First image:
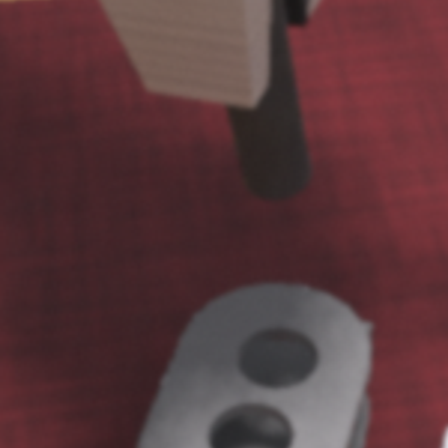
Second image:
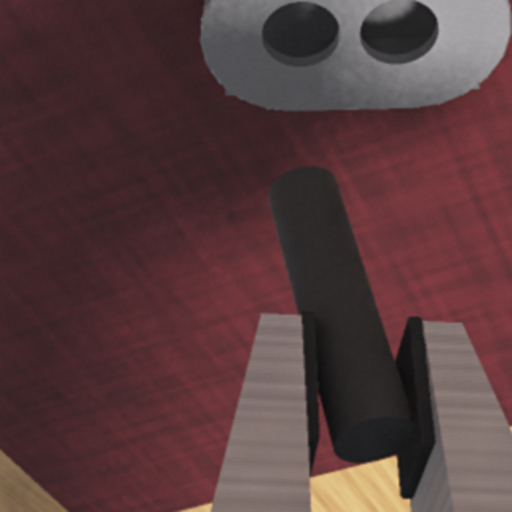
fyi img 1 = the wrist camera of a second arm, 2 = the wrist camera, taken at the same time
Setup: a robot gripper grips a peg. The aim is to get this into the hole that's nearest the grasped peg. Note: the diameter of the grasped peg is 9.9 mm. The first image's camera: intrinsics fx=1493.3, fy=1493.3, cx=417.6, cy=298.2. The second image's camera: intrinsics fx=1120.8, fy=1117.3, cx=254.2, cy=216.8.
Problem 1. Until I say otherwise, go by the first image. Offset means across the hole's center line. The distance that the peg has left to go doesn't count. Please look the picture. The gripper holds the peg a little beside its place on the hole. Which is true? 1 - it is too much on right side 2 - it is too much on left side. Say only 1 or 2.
1
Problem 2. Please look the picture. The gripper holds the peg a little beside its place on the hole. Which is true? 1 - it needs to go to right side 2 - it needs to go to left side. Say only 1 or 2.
2
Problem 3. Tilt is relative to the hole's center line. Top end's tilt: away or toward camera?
toward
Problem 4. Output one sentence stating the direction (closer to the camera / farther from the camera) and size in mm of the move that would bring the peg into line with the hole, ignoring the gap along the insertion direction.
Move it 1 mm closer to the camera.
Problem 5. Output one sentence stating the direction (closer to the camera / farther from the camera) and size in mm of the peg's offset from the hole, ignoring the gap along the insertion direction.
The peg is 1 mm farther from the camera.
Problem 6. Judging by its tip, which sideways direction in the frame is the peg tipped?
Right
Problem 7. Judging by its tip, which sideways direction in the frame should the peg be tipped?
Left
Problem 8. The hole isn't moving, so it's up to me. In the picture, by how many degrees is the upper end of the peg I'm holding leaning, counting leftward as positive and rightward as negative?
6°
